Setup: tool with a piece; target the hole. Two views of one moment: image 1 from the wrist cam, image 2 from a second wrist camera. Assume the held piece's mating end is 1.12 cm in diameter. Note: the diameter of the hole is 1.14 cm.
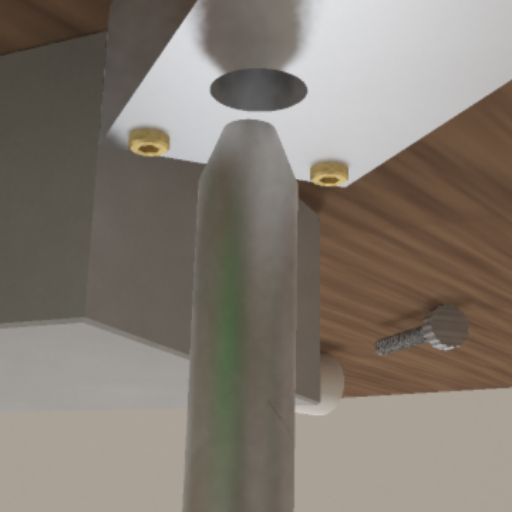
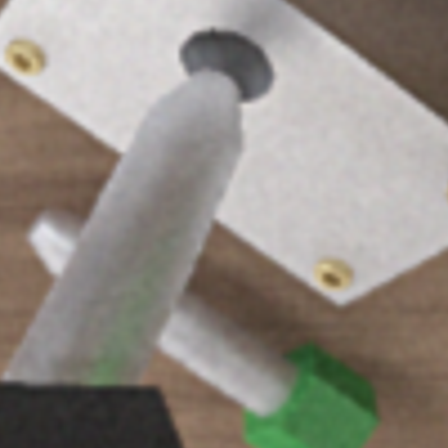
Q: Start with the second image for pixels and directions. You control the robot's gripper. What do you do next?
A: Move the piece 0.9 mm to the far side. Then slide it straight in.
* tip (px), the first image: (249, 130)
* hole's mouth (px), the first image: (258, 91)
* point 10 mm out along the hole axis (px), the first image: (257, 171)
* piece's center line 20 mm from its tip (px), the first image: (244, 300)
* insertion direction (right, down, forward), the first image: [0.03, -0.95, 0.32]
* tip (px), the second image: (214, 90)
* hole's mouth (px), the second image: (226, 66)
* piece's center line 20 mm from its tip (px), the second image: (148, 228)
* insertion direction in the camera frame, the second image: [0.44, -0.65, 0.62]
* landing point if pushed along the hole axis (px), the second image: (227, 61)
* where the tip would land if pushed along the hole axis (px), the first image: (250, 91)
